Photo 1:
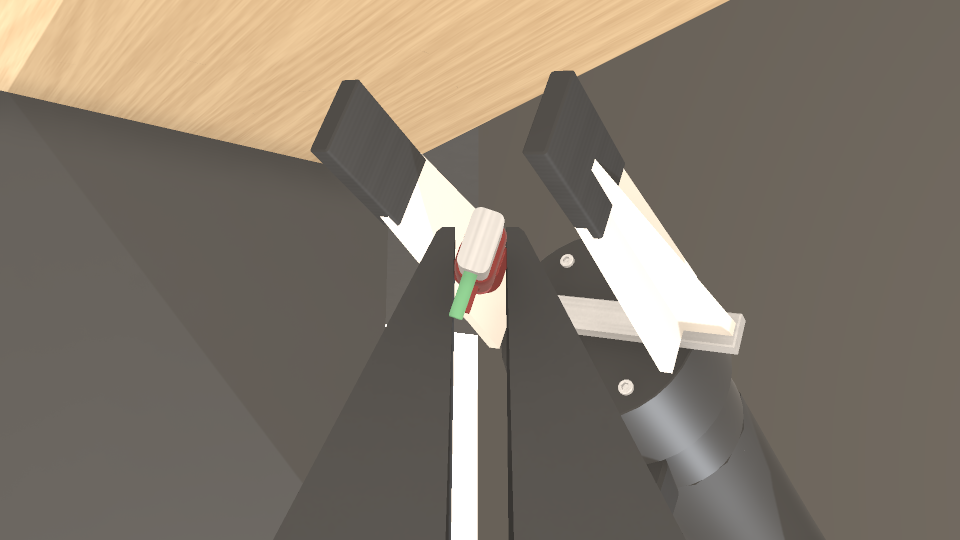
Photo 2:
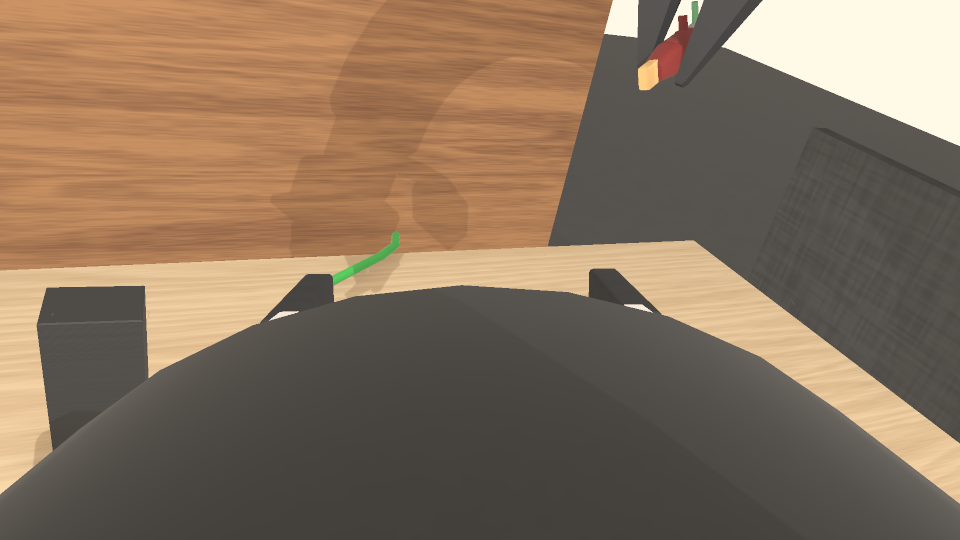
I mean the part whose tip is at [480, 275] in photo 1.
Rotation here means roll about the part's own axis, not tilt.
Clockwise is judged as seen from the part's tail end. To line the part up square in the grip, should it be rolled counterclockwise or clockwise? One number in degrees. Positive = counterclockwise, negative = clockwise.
19
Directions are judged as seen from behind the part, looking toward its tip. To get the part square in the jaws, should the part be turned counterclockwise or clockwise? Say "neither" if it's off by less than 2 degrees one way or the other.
counterclockwise
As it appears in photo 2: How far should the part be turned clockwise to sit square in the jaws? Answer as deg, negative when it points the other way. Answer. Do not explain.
19
